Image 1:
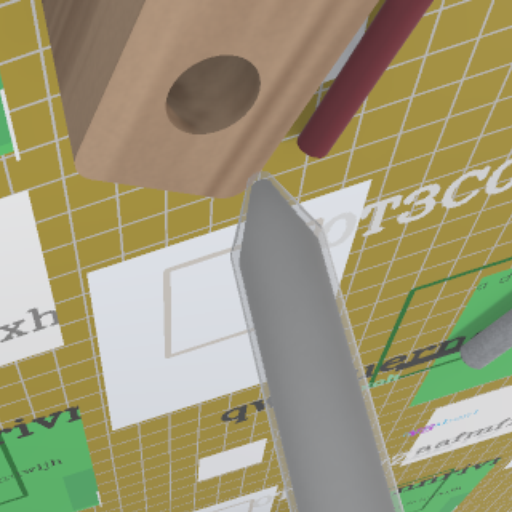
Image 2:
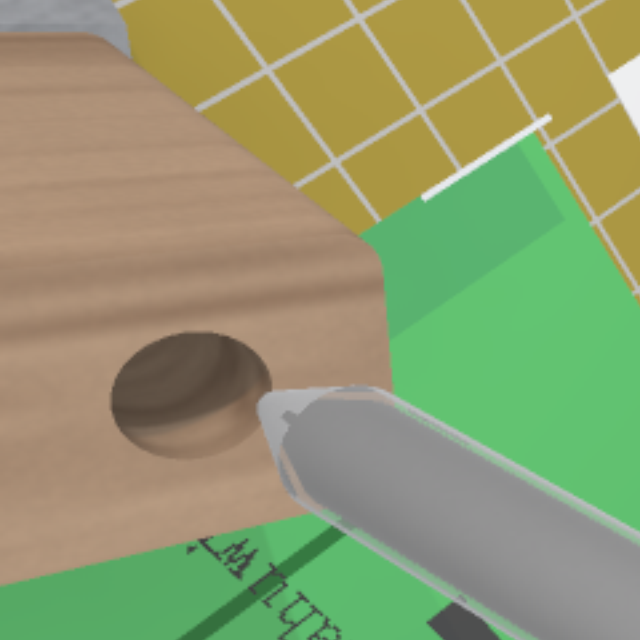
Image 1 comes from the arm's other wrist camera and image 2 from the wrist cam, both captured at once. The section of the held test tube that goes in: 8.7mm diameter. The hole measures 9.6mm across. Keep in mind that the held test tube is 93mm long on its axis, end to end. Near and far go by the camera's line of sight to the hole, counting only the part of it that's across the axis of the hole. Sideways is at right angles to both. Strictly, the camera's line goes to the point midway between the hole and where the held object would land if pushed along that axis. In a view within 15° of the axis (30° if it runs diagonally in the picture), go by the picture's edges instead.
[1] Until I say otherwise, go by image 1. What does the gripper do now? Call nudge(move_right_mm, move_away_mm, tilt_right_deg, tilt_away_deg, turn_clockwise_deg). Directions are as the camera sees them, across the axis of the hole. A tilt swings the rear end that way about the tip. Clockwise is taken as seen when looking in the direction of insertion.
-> nudge(-1.6, -3.4, 4, -8, 0)
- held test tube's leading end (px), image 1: (259, 178)
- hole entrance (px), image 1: (212, 96)
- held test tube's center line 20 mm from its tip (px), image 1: (306, 360)
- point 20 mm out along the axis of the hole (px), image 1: (262, 245)
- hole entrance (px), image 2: (194, 396)
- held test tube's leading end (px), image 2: (274, 406)
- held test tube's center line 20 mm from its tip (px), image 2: (477, 526)
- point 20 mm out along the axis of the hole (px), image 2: (335, 534)
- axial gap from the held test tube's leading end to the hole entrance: 9.4 mm
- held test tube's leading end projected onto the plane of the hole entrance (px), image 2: (210, 346)
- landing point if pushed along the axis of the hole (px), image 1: (236, 113)

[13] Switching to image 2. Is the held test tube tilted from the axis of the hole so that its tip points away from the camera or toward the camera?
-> toward

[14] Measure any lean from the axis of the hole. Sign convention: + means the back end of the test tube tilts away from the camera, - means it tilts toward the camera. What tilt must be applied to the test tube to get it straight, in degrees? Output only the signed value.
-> -2
